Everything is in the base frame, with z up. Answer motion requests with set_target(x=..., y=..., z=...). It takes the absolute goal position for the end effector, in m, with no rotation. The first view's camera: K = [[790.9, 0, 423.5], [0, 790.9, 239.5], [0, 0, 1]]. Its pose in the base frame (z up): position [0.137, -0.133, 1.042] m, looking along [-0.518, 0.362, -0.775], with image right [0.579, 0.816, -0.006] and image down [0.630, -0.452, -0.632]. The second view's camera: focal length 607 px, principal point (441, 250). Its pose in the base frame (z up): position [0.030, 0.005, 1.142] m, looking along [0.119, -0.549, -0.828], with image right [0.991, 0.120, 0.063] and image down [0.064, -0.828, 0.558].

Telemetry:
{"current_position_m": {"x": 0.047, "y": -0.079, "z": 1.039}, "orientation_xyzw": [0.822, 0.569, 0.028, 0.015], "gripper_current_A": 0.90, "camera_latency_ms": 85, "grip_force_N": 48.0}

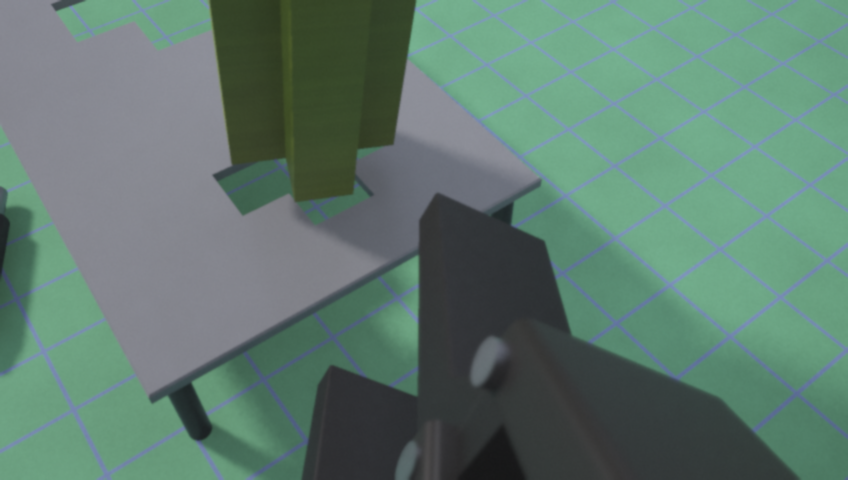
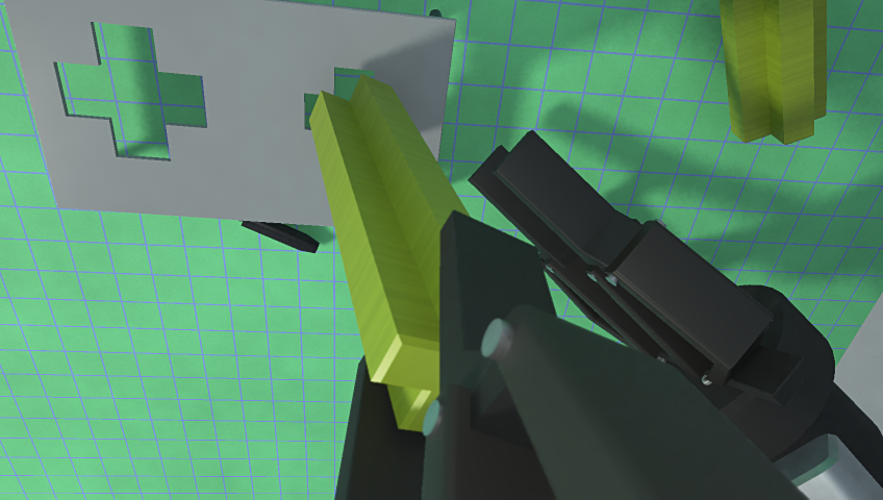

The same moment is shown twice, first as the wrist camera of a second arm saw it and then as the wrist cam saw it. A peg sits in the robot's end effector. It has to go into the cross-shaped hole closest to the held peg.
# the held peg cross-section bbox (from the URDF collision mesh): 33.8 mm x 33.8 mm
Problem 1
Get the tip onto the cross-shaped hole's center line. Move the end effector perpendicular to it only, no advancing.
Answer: set_target(x=0.045, y=-0.081, z=1.039)
